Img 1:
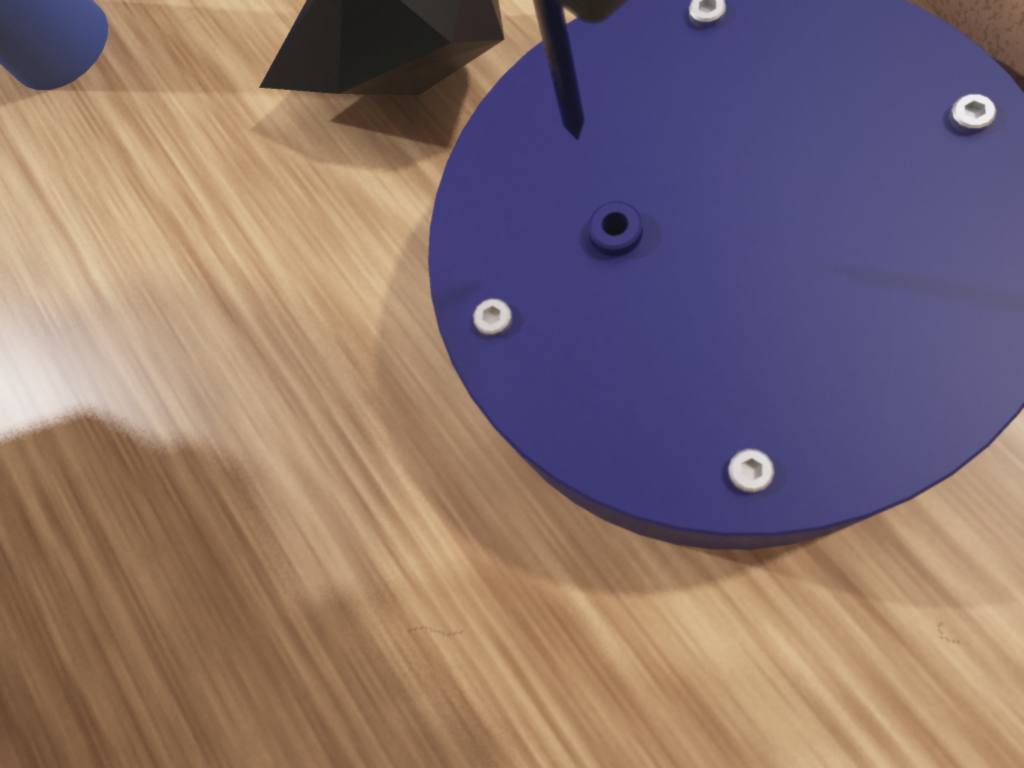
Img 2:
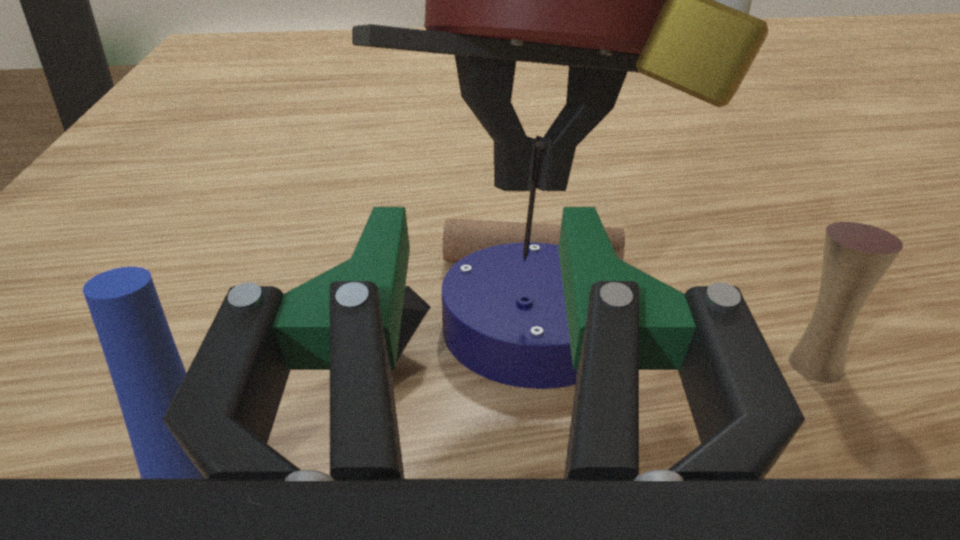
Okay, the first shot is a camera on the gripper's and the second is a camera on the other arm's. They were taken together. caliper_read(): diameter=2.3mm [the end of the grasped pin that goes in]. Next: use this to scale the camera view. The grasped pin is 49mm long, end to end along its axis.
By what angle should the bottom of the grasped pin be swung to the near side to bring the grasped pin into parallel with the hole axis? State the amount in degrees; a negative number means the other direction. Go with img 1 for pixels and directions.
+3
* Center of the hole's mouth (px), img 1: (614, 223)
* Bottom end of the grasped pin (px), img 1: (577, 138)
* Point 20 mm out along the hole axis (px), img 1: (603, 134)
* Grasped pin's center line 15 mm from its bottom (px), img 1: (557, 49)
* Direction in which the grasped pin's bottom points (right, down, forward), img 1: [0.20, 0.22, 0.95]
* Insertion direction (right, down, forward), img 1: [0.19, 0.28, 0.94]
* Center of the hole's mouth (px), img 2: (524, 299)
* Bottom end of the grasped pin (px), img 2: (524, 261)
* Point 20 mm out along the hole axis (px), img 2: (527, 257)
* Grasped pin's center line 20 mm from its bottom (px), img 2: (529, 217)
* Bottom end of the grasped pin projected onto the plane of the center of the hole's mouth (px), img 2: (522, 302)
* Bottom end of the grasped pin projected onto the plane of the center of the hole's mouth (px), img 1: (593, 226)
